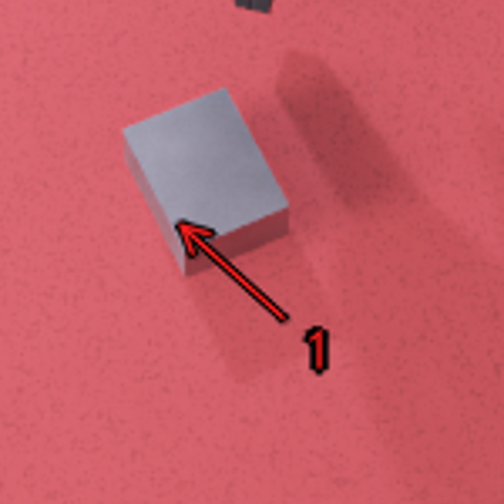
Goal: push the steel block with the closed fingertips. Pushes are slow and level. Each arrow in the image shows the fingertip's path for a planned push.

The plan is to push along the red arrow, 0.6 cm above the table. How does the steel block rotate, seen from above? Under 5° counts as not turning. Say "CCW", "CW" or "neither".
CW
